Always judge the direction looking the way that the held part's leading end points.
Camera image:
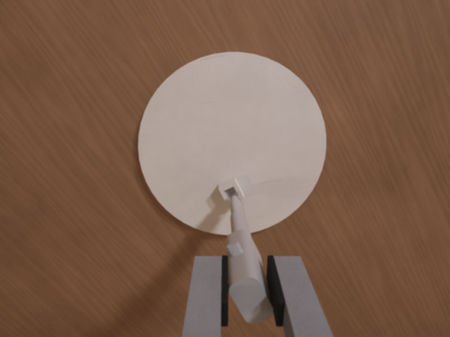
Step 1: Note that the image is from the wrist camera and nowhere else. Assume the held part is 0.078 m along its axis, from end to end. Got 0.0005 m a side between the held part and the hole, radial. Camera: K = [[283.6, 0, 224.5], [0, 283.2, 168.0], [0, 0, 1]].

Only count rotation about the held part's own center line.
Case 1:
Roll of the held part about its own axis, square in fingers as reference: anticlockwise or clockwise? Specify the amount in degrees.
anticlockwise, 25°
